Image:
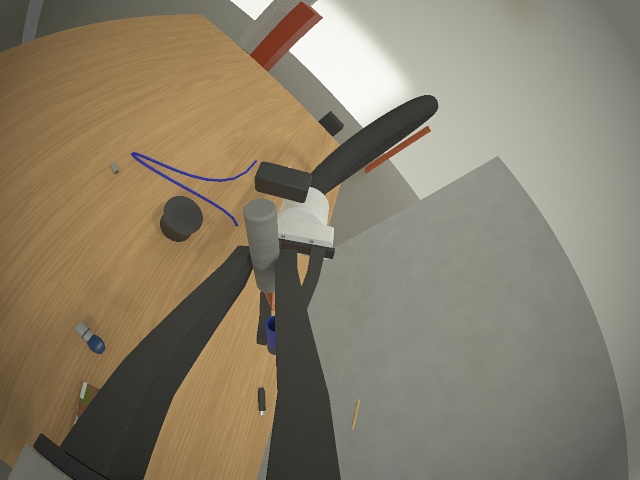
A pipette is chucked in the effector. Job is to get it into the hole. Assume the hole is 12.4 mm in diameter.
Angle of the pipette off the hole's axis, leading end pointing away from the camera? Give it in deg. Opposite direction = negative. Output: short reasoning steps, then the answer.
If it were straight, the pipette would be seen about 28° from end-on
It's seen about 29° from end-on
Its back end leans 29 - 28 = 1° away from the camera, so its leading end points towards the camera
Final answer: -1
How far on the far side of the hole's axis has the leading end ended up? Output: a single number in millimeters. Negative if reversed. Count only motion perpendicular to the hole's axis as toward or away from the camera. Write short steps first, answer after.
Leading end at [273, 309], hole at [275, 324]
Gap along the axis ≈ 17.0 mm
Pushed straight in, it lands at [273, 320]
Its miss has a component of 3.9 px away from the camera
Scale that way ≈ 1.17 px/mm
Offset = 3.9 / 1.17 = 3.3 mm
Final answer: 3.3
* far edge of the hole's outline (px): [275, 317]
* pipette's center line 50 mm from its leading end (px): [266, 265]
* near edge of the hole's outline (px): [275, 331]
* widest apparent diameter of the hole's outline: 16 px
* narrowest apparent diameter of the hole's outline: 14 px
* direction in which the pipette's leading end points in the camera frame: [-0.08, 0.71, 0.70]
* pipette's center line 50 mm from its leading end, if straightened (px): [274, 266]
